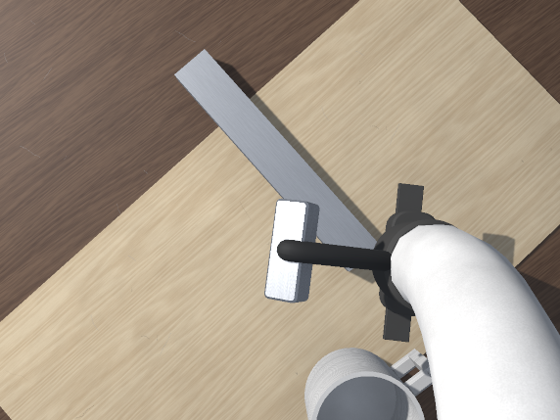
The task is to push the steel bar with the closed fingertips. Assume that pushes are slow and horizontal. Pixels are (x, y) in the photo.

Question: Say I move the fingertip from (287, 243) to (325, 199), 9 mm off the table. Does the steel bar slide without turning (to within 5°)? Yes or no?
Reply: No
